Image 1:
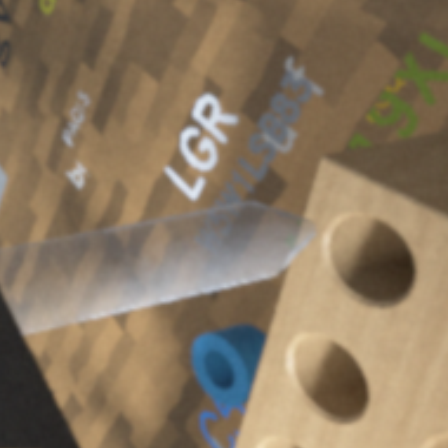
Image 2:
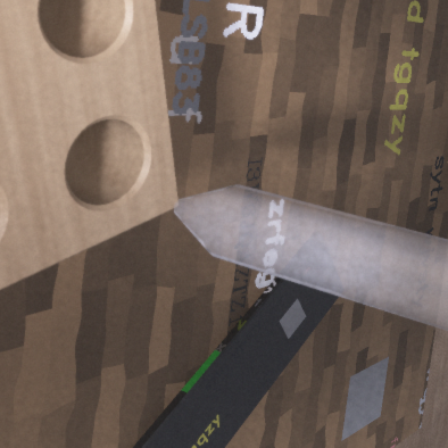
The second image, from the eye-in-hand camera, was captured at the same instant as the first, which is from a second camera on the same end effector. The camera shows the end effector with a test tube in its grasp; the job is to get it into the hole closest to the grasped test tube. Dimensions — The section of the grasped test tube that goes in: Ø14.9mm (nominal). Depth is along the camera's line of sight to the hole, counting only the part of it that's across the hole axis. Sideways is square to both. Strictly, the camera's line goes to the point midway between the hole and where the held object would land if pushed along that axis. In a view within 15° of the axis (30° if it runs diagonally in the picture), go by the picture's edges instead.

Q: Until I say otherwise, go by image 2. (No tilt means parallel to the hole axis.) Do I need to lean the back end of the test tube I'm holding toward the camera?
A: Yes.

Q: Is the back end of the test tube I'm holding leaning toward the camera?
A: No.

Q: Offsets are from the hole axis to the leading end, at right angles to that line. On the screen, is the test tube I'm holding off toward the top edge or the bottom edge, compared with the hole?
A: bottom

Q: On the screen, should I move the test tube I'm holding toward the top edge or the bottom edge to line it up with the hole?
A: top

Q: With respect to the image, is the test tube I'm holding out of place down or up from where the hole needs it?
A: down

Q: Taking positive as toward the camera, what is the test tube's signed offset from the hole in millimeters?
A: -8.2 mm

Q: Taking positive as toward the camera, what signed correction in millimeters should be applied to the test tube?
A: +8.2 mm

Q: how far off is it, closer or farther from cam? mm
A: farther, 8.2 mm
